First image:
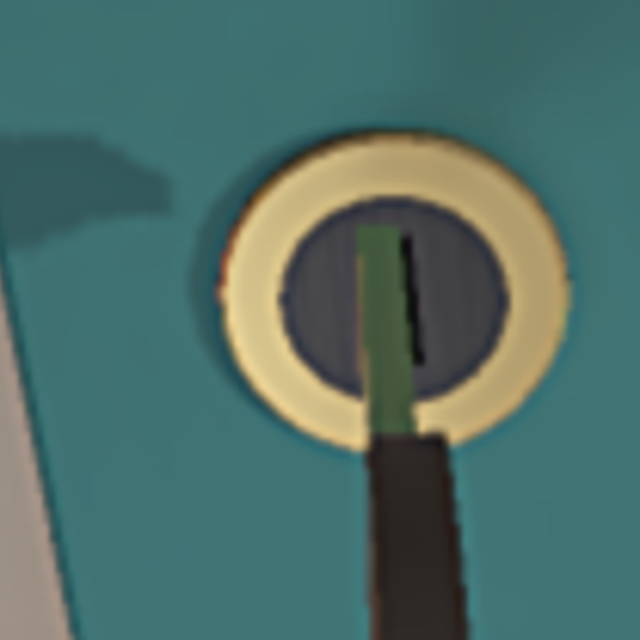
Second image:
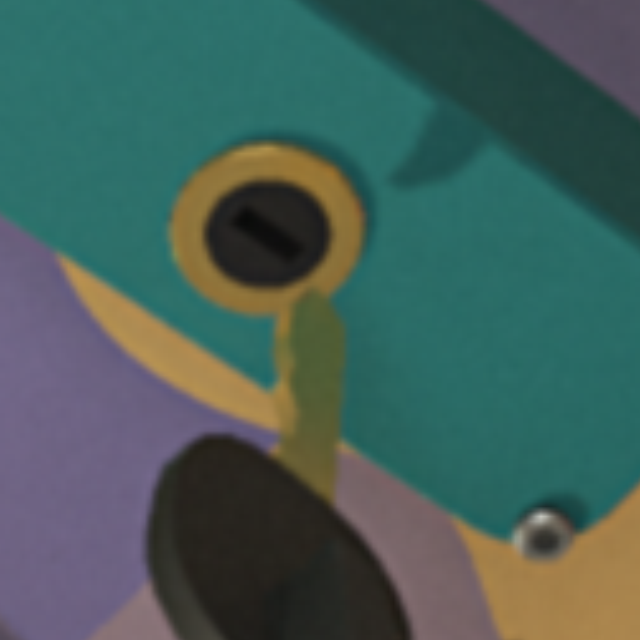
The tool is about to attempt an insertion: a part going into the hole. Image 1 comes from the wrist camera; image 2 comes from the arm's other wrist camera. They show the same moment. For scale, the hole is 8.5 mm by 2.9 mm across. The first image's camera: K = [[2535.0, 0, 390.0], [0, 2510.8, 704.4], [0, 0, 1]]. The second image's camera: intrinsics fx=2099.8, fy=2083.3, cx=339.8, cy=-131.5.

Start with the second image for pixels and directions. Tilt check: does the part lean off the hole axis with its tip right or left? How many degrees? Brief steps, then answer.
Tip at [313, 298]
30 mm back along its center line: [296, 469]
If it were straight, that would be at [323, 472]
The difference has a component of 26.4 px left
At about 10.96 px/mm, that's 26.4 / 10.96 = 2.4 mm
Its rear end leans asin(2.4 / 30) = 5° that way, so its tip points right
Answer: Right, 5°

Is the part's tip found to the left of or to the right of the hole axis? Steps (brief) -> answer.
Tip at [313, 298], hole at [267, 234]
Gap along the axis ≈ 7.5 mm
Pushed straight in, it lands at [311, 261]
Its miss has a component of 42.3 px right
Scale that way ≈ 9.28 px/mm
Offset = 42.3 / 9.28 = 4.6 mm
Answer: Right

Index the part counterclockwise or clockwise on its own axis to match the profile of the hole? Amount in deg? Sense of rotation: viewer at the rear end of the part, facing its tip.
Counterclockwise, 5°

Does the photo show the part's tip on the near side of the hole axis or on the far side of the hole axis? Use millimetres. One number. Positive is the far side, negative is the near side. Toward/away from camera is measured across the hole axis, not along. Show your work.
The second image: tip at [313, 298], hole at [267, 234]
The first image: tip at [376, 265], hole at [393, 303]
Let g be the gap along the axis, d the offset away from the second image's camera, and s the offset to the right in the second image
s ≈ 4.6 mm
In the second image it looks 6.7 mm out along the axis: 0.5 g + 0.87 d - 0.02 s = 6.7
In the first image it looks -2.1 mm out along the axis: 0.41 g - 0.67 d - 0.62 s = -2.1
Solving: g = 7.5 mm, d = 3.5 mm
Answer: 3.5
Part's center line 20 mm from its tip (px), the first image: [391, 449]
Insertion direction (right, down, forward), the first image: [0.01, -0.55, 0.84]
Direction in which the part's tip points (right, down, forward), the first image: [-0.04, -0.60, 0.80]
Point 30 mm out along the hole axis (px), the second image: [271, 395]
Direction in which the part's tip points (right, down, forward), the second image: [0.04, -0.33, 0.94]
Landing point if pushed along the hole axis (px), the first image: [378, 214]

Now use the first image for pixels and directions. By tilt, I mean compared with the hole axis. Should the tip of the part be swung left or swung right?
It should be swung right.

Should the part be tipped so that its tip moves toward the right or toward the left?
Its tip should move toward the right.
